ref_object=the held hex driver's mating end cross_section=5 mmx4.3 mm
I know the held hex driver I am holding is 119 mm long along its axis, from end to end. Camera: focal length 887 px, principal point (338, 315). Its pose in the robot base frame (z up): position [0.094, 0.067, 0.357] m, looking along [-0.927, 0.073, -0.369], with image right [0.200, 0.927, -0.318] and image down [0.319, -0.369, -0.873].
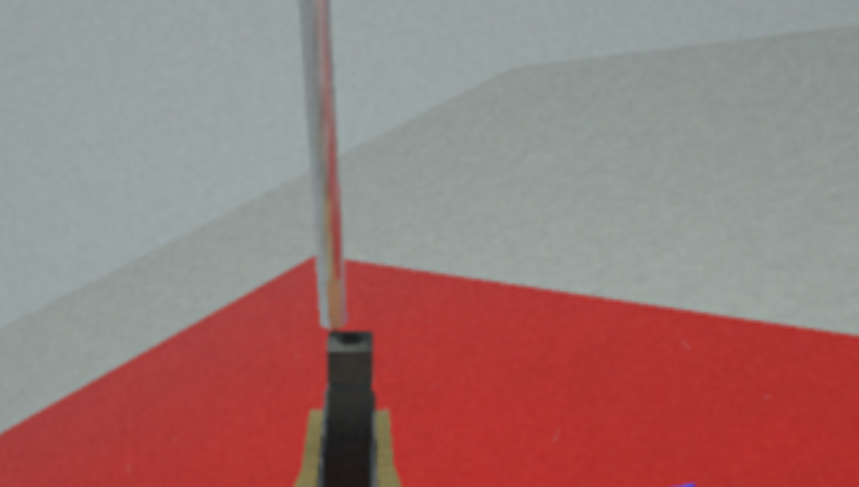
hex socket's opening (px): (350, 339)
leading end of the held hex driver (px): (334, 324)
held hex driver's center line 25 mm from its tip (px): (326, 195)
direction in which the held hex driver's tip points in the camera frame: [0.05, 0.89, 0.45]
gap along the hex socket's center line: 1.7 mm
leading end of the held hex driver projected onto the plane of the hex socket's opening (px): (334, 332)
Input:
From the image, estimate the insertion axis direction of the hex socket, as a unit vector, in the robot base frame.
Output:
[-0.13, -0.30, -0.95]
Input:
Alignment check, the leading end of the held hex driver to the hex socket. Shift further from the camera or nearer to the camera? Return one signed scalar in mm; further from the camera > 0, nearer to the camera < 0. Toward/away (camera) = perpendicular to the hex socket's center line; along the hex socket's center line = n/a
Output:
-2.6
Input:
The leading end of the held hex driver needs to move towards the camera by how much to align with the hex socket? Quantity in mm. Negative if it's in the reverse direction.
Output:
+2.6
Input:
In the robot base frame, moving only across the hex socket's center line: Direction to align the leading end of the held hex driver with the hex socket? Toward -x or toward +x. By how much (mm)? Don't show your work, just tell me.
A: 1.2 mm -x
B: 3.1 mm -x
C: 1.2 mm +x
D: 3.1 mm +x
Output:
D
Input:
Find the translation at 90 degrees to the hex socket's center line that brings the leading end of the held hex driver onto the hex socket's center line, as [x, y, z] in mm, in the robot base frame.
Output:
[3.1, 2.2, -1.1]
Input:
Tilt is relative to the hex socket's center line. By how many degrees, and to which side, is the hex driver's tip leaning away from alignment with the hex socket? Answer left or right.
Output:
3 degrees, right
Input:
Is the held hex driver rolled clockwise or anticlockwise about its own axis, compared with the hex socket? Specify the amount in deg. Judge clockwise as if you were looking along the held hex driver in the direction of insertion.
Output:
Hard to tell from this view: somewhere between 22° clockwise and 23° anticlockwise. I'd look again from closer, or from another side.
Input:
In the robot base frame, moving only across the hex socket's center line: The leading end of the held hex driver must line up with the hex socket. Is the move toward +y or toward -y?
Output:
+y
